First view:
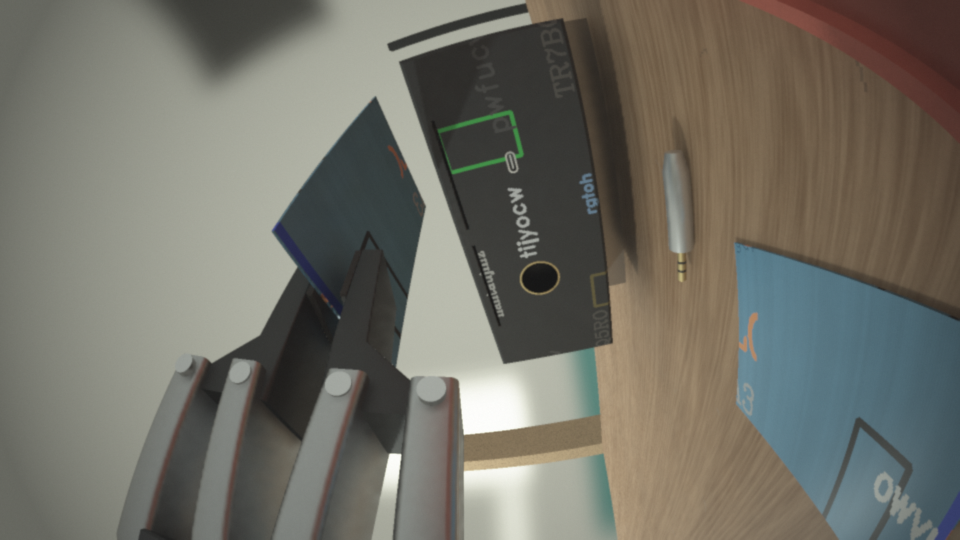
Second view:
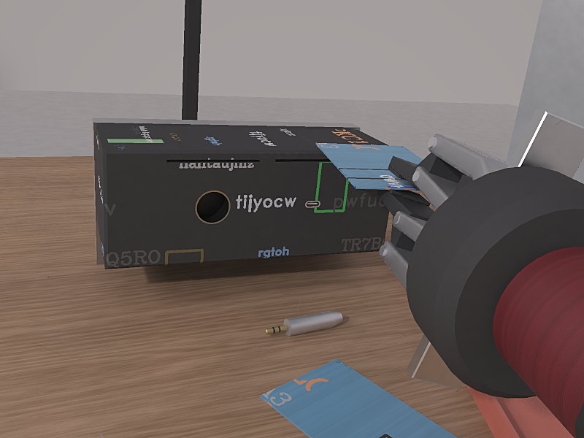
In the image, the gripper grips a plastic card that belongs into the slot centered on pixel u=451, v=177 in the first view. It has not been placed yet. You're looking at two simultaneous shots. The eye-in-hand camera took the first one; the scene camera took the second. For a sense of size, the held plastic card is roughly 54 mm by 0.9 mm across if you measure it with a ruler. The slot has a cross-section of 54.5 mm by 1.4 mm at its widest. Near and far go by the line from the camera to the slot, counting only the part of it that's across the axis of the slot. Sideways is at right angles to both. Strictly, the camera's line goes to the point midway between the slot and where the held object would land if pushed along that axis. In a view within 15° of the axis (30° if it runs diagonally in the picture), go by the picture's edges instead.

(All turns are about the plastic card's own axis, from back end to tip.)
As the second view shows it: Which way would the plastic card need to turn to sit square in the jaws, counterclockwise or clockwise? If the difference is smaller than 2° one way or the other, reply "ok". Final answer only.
Clockwise

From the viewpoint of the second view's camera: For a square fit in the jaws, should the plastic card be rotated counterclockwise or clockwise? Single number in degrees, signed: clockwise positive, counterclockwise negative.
17

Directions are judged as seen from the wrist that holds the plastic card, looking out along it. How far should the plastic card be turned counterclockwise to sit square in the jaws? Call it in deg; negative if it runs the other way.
-17
